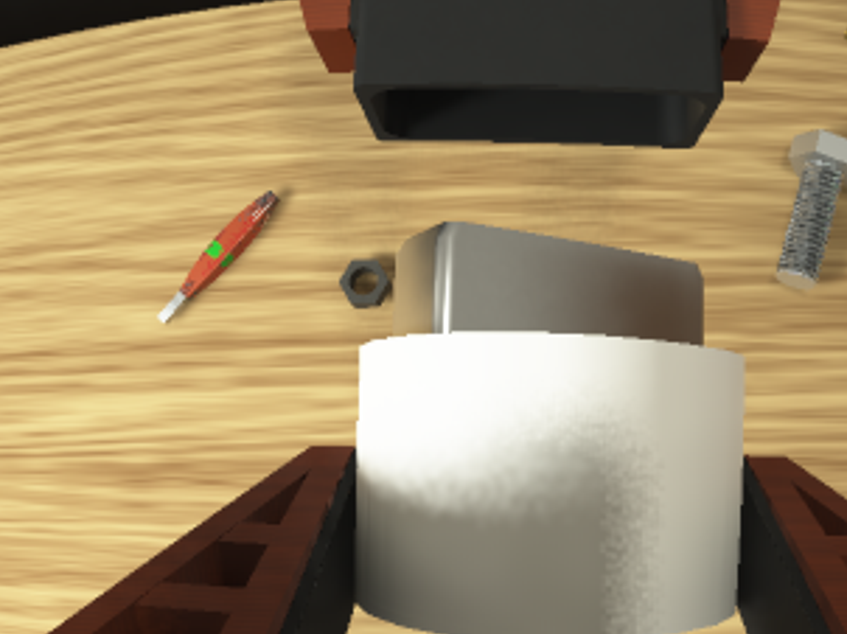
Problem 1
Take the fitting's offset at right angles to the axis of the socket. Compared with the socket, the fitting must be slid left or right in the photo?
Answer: Left
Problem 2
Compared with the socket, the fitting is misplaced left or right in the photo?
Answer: Right
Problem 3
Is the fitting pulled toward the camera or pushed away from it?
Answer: pulled
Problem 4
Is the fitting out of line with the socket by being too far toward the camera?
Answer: Yes
